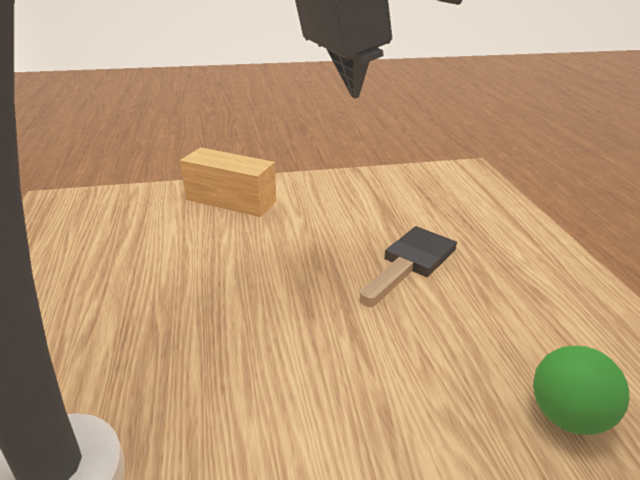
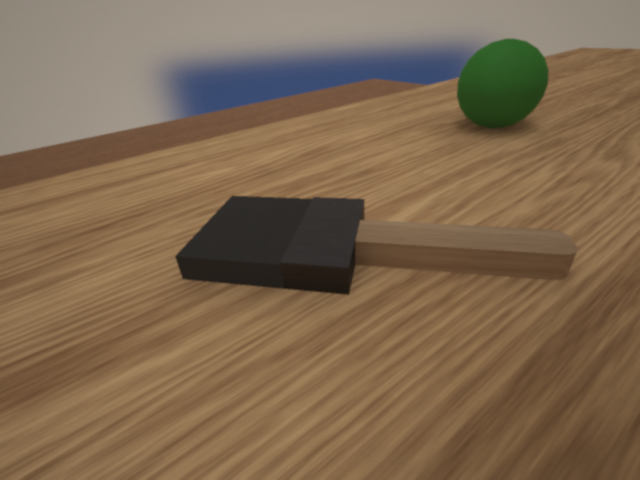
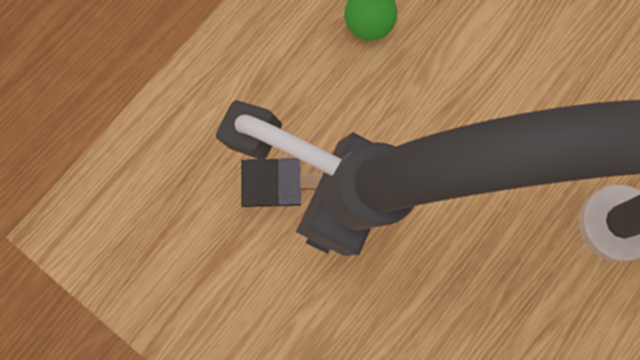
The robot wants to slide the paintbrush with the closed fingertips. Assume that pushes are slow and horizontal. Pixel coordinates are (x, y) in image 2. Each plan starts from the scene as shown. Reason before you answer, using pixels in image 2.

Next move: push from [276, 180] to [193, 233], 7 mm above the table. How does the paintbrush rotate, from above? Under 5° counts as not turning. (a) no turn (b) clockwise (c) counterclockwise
Center of mass: [335, 240]
Looking along the push, its line passes 63 mm right of the center of mass.
Pushing on the right turns it counterclockwise.
Answer: c

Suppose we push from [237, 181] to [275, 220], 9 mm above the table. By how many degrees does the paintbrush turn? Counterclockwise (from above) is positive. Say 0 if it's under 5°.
Center of mass: [335, 240]
Looking along the push, its line passes 17 mm right of the center of mass.
Pushing on the right turns it counterclockwise.
Answer: 15

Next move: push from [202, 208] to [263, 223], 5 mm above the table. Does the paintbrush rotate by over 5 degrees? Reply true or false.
Center of mass: [335, 240]
The line of the push goes through the center of mass.
That leaves almost no lever to turn it.
Answer: false

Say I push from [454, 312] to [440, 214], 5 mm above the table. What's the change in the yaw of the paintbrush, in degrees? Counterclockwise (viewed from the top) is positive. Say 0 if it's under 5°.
Center of mass: [335, 240]
Looking along the push, its line passes 47 mm right of the center of mass.
Pushing on the right turns it counterclockwise.
Answer: 31

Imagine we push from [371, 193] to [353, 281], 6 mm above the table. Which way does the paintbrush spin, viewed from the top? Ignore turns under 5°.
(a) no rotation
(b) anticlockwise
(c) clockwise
Center of mass: [335, 240]
Looking along the push, its line passes 11 mm left of the center of mass.
Pushing on the left turns it clockwise.
Answer: c

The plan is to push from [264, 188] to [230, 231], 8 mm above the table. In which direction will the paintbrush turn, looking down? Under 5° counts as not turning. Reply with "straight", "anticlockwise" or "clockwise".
Center of mass: [335, 240]
Looking along the push, its line passes 50 mm right of the center of mass.
Pushing on the right turns it counterclockwise.
Answer: anticlockwise
